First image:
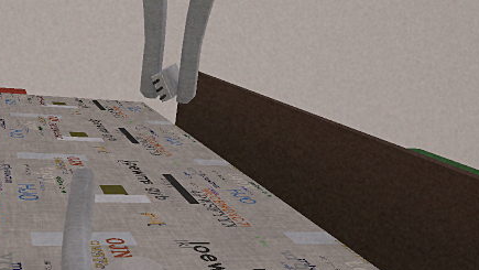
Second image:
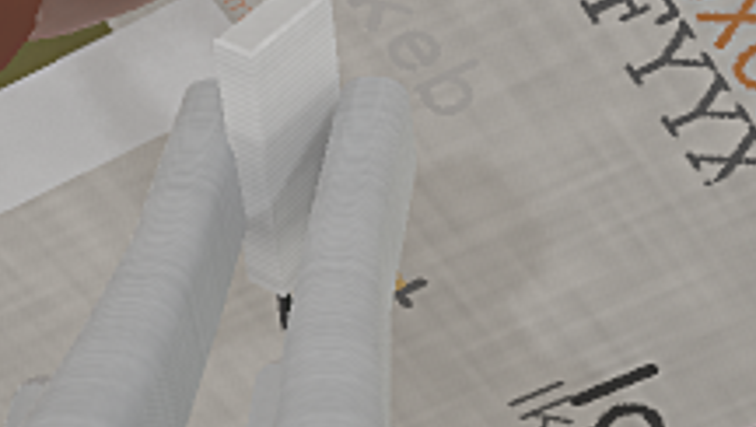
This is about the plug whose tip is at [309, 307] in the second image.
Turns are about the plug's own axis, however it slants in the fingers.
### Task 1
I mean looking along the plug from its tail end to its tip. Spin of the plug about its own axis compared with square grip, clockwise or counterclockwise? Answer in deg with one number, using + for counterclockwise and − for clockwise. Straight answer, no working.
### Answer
-30
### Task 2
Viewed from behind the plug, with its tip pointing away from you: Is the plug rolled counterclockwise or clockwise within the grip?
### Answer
clockwise
